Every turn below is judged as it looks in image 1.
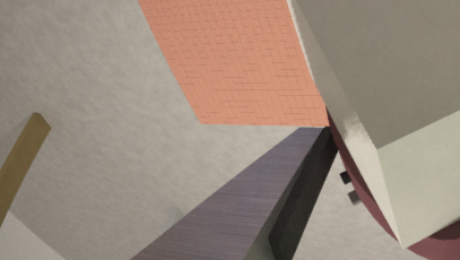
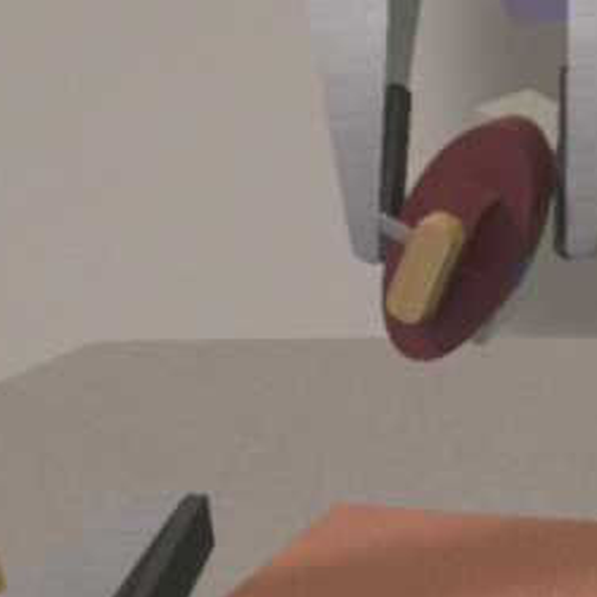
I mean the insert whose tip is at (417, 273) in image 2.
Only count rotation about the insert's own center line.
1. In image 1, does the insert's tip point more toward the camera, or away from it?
away
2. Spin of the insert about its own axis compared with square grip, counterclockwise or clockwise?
counterclockwise
